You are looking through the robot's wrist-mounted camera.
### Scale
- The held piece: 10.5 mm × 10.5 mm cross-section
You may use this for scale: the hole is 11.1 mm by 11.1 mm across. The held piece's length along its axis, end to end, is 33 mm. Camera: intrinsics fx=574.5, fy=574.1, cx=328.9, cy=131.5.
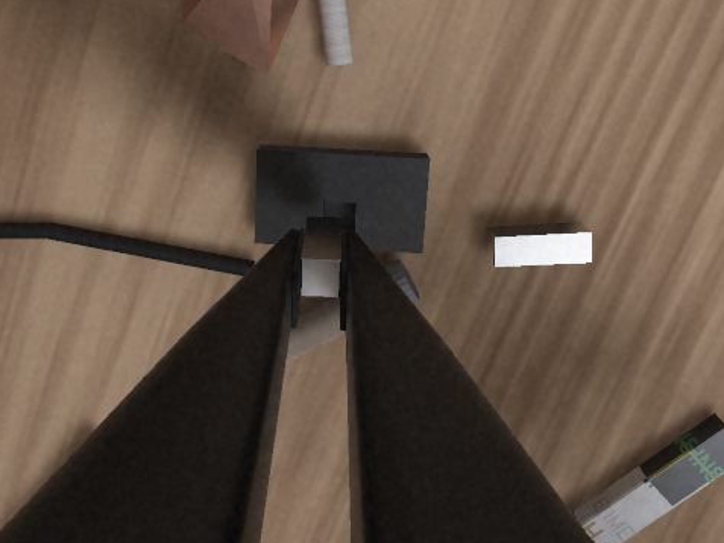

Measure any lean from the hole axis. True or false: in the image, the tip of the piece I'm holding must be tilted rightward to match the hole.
True

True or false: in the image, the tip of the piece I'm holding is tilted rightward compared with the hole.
False

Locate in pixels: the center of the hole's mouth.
x=339, y=218

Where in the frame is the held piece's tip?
x=323, y=232

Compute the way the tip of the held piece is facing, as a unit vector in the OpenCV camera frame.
[0.01, -0.20, 0.98]

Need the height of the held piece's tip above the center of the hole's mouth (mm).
14.1 mm

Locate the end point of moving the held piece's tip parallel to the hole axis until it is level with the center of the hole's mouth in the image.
x=325, y=217

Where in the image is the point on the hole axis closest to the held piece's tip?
x=337, y=232

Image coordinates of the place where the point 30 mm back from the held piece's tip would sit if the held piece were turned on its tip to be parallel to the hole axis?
x=317, y=271

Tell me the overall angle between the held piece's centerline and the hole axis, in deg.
2°
